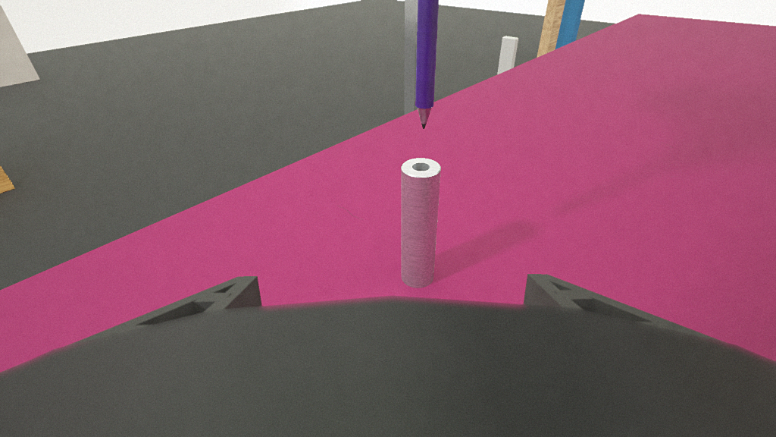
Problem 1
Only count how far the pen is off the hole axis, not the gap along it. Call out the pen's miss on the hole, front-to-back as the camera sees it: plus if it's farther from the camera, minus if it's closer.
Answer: +2.1 mm
